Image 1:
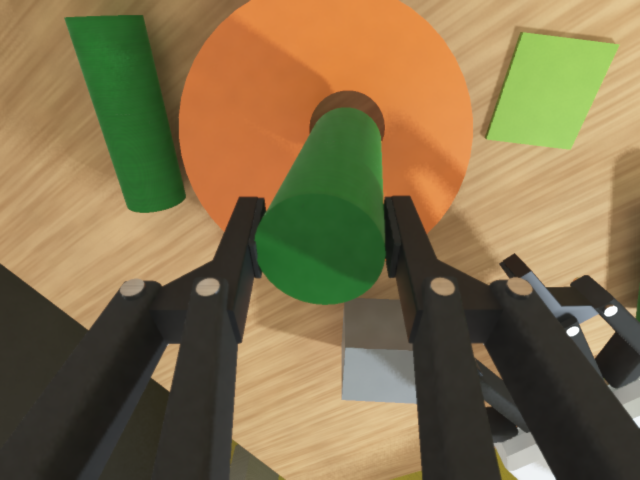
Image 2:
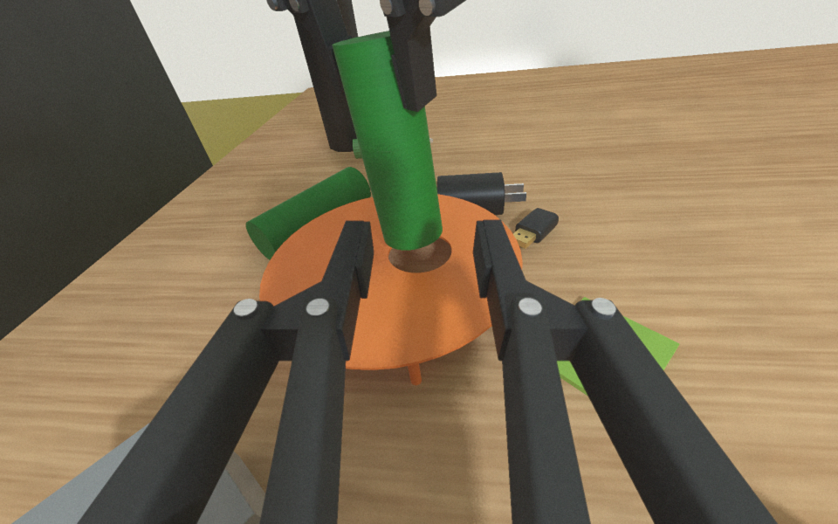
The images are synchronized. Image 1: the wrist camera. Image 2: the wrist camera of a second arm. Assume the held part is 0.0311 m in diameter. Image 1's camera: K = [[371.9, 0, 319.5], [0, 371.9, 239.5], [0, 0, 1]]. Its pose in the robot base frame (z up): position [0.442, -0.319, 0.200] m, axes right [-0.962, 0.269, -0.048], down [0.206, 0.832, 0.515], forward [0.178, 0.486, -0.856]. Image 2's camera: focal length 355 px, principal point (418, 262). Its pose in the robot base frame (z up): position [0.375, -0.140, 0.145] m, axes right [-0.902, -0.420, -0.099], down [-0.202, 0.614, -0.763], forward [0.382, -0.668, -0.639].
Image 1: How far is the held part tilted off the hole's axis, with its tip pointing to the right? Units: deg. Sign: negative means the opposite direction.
4.7
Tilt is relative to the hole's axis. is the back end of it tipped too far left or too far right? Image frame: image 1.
left
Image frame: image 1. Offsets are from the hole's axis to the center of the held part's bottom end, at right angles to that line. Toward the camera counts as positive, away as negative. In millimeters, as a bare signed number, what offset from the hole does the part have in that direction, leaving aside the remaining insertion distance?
-2.3
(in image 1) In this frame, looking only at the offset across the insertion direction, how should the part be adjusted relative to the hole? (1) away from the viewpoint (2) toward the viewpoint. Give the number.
2
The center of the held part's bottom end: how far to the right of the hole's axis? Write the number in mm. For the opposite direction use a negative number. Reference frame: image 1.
-1.0
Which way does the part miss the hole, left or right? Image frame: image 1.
left
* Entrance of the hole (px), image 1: (346, 130)
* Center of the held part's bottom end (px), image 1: (345, 144)
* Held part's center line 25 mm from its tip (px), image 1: (340, 163)
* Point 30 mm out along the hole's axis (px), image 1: (347, 150)
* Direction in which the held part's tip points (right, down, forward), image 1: [0.13, -0.51, 0.85]
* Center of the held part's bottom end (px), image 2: (413, 232)
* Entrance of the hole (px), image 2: (419, 251)
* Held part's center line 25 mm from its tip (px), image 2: (404, 189)
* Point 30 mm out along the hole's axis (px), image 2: (413, 204)
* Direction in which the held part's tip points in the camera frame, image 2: [0.16, 0.79, 0.59]
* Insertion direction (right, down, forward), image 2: [0.10, 0.76, 0.64]
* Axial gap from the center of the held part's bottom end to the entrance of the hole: 13.8 mm
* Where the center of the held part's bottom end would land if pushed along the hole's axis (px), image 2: (415, 253)
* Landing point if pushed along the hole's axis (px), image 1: (344, 135)
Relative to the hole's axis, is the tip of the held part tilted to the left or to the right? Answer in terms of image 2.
Right
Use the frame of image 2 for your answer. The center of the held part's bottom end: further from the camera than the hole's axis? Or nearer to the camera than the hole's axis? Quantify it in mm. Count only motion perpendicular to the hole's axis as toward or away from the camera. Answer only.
1.1 mm nearer
